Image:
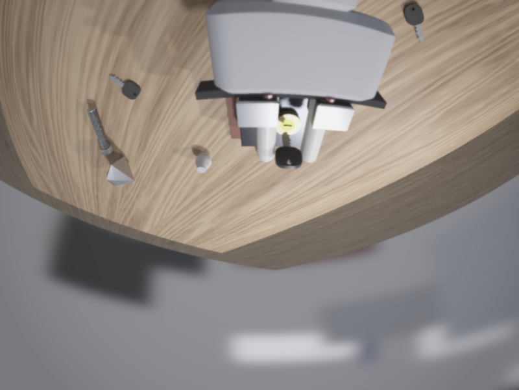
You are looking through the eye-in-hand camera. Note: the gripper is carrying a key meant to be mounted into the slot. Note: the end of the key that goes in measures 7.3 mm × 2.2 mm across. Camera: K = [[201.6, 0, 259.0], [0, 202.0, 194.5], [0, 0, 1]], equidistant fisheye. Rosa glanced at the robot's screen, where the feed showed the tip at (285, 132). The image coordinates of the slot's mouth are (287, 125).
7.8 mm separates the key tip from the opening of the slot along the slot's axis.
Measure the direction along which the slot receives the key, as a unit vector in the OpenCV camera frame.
[0.00, -0.85, 0.52]

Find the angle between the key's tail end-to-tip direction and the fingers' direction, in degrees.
88 deg

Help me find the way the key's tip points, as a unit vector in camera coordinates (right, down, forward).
[0.02, -0.84, 0.55]

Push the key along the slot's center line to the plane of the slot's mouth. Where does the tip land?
(285, 126)

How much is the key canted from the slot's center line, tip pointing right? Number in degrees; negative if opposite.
+1

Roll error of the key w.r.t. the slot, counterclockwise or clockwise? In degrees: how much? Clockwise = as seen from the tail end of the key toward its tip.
Hard to tell from this view: somewhere between 26 deg clockwise and 11 deg counterclockwise. A closer look or another angle would help.

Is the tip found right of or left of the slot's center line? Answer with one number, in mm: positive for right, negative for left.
-2.4

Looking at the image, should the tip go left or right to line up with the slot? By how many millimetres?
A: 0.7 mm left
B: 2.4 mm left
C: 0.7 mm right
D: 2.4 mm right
D

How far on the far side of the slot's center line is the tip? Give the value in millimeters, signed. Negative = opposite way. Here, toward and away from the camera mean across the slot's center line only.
+1.2

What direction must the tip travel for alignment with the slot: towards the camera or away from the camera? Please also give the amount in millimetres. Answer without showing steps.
Towards, 1.2 mm

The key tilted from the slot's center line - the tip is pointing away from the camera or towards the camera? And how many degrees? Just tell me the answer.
Away, 2 deg
